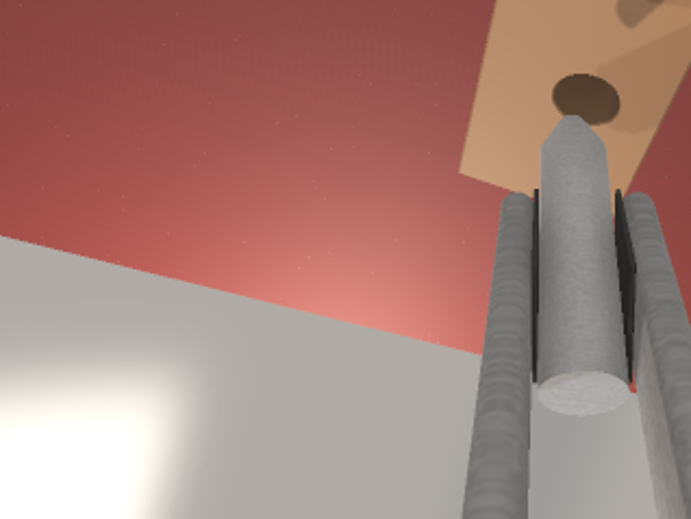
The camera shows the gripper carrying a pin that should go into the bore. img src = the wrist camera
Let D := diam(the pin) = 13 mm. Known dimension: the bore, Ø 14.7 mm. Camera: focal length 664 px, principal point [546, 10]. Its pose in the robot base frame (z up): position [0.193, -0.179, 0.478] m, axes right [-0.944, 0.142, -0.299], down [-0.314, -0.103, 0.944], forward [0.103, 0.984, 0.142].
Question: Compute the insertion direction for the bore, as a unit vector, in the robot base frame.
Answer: [0.05, 0.86, -0.51]
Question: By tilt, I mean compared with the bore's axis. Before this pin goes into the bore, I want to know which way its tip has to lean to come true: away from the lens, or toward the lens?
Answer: Toward the lens
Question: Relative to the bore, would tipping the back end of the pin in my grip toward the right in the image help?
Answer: No
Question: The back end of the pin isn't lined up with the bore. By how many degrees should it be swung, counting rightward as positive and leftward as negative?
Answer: -13°
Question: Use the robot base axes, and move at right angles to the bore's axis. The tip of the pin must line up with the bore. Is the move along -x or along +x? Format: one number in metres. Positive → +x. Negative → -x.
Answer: -0.002
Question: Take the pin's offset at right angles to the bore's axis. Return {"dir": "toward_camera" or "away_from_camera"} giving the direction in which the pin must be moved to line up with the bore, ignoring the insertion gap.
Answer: {"dir": "away_from_camera"}
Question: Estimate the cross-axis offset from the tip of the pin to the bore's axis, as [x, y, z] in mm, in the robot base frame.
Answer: [-1.8, 0.6, 0.9]
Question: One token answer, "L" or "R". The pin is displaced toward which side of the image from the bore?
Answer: L
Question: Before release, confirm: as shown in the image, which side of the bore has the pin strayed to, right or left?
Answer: Left
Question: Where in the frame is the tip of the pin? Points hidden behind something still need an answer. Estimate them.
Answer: [571, 124]
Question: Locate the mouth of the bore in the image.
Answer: [586, 100]
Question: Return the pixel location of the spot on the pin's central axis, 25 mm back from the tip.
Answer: [576, 226]
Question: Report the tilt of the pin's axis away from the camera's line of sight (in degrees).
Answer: 45
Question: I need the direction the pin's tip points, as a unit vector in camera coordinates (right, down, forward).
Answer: [0.00, -0.58, 0.82]
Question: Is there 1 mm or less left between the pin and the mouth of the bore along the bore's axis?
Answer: No
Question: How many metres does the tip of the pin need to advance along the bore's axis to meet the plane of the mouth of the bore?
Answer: 0.009 m
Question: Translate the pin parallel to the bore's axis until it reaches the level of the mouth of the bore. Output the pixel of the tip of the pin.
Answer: [579, 94]
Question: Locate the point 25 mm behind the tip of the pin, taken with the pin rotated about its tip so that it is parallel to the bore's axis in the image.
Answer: [544, 226]
